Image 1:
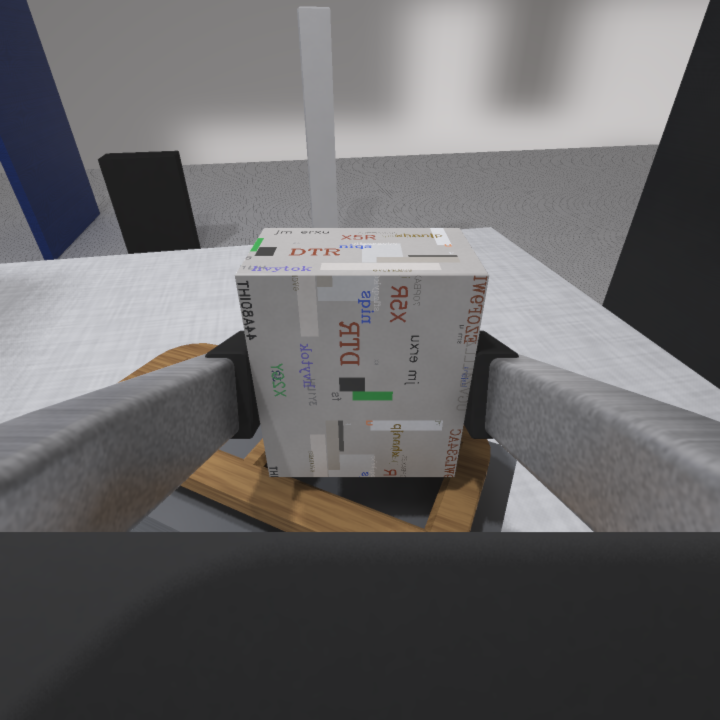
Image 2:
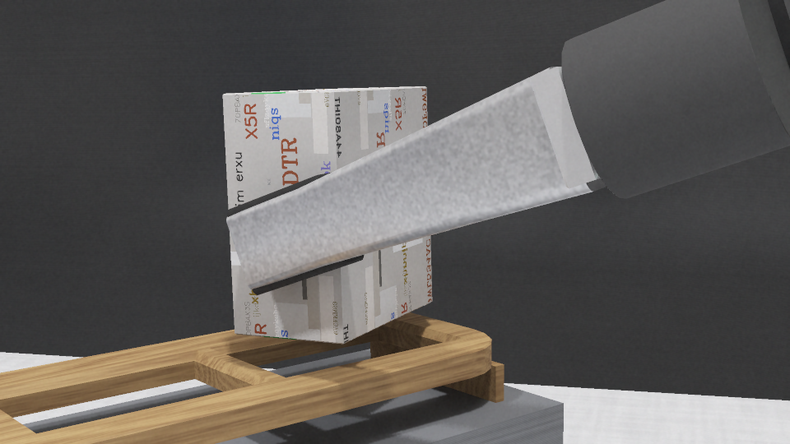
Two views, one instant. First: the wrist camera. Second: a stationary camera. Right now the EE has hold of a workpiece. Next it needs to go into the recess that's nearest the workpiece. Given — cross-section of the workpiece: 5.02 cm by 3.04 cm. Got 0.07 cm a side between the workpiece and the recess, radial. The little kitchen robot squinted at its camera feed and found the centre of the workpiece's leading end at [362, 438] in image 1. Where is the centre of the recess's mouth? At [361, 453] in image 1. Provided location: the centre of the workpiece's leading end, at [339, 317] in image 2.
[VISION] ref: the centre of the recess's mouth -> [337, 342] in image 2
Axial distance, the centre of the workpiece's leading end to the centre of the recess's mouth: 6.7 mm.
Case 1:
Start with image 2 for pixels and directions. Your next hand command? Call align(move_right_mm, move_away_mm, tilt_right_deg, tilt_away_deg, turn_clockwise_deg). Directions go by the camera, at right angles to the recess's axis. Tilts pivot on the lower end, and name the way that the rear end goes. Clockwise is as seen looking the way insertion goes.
align(-0.5, 0.0, 1, -1, 25)
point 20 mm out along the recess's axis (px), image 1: [360, 403]
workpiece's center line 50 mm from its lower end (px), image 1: [362, 283]
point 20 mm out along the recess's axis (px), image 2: [336, 267]
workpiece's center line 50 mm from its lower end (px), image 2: [331, 123]
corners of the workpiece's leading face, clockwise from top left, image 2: [234, 334], [335, 295], [432, 302], [343, 344]
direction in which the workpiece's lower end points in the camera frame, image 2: [0.03, 0.99, 0.13]
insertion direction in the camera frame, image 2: [0.01, 0.99, 0.14]
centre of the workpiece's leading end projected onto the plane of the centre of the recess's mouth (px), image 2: [339, 342]
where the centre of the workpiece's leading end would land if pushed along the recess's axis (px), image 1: [362, 454]
